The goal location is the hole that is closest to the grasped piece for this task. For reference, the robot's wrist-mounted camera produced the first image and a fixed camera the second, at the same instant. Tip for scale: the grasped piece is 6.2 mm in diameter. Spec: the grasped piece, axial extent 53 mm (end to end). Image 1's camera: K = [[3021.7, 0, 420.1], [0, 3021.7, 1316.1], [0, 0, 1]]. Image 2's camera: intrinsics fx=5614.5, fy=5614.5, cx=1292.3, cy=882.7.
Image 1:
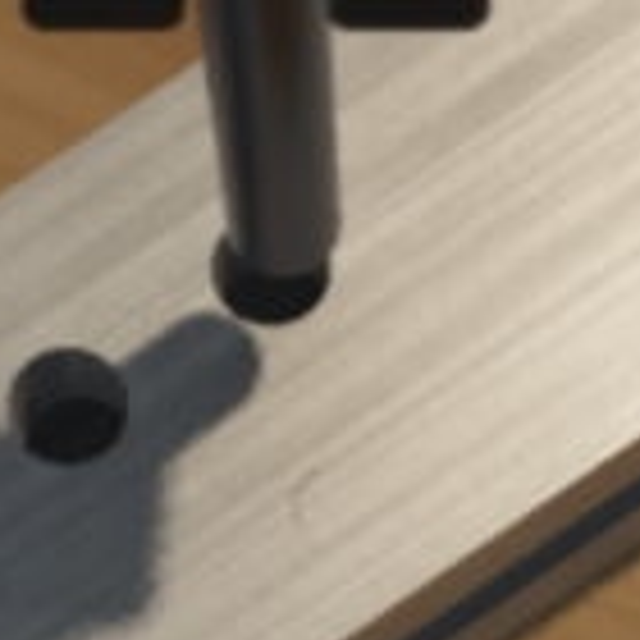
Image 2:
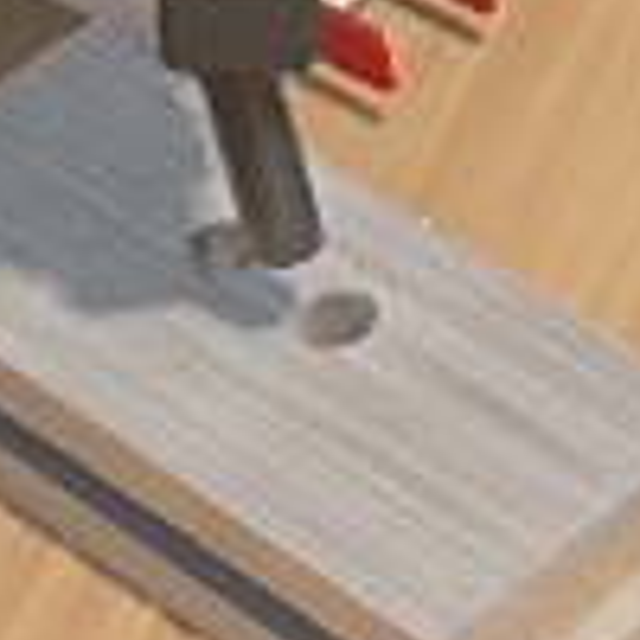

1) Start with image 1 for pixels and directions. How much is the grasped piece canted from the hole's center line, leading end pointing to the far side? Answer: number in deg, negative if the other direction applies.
0
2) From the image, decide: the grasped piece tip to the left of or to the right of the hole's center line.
Right
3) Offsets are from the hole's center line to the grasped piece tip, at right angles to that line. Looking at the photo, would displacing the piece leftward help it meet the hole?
Yes
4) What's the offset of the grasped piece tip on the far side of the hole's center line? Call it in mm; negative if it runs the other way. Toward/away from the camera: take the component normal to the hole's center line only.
-2.1
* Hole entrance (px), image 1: (271, 268)
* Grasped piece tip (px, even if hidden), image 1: (284, 226)
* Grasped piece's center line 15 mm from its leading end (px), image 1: (270, 84)
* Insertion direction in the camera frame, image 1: [0.00, 0.10, 1.00]
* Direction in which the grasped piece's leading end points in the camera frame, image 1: [0.00, 0.10, 1.00]
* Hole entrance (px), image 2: (336, 319)
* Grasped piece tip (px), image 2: (288, 248)
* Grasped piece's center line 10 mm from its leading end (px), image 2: (260, 153)
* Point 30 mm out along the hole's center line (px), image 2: (254, 31)
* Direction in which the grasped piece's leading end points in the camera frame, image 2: [0.08, 0.66, 0.75]
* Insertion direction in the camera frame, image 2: [0.08, 0.66, 0.75]
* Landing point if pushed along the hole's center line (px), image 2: (313, 334)
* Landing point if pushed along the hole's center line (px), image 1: (291, 301)
